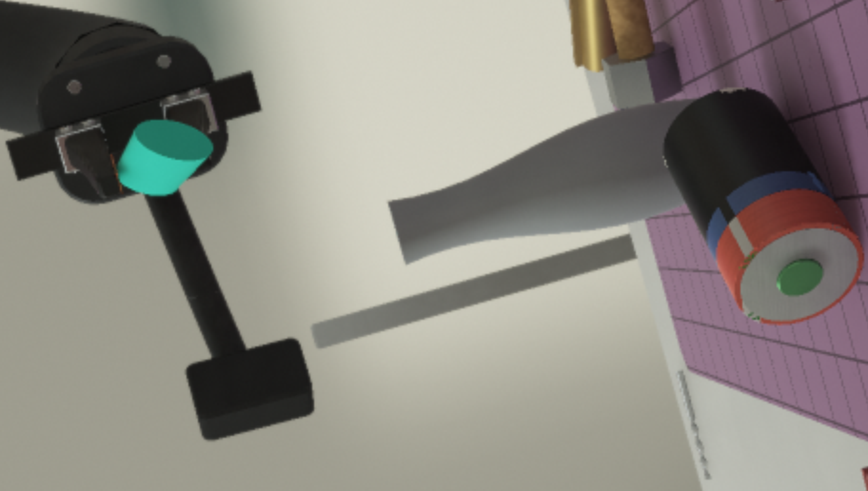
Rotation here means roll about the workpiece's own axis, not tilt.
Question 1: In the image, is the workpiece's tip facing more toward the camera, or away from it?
Toward
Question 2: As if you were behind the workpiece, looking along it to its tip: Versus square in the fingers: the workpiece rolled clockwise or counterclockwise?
Counterclockwise
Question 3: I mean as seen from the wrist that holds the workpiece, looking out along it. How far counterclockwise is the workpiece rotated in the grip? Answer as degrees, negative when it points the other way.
+30
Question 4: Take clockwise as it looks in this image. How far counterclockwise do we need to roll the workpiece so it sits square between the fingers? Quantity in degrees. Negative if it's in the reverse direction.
+30
